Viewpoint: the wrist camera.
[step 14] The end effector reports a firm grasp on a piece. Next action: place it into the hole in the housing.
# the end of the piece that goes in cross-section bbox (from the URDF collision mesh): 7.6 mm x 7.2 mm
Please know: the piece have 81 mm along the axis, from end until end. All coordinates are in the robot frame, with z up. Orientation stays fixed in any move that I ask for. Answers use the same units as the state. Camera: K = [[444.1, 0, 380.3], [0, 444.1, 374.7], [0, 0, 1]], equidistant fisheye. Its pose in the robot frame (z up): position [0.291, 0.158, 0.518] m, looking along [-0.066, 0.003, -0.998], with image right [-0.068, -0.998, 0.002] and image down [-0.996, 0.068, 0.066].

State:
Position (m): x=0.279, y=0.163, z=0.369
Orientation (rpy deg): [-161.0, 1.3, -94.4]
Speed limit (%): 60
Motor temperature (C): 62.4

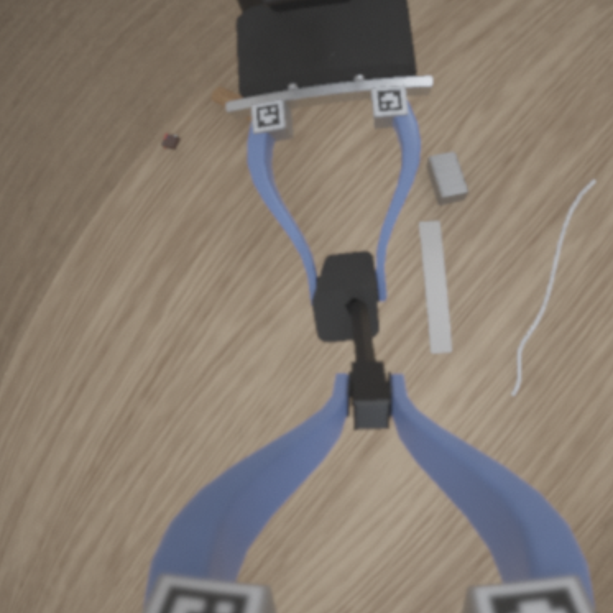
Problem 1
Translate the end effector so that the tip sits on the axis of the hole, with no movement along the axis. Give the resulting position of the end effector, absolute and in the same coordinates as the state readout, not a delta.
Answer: x=0.279, y=0.165, z=0.369
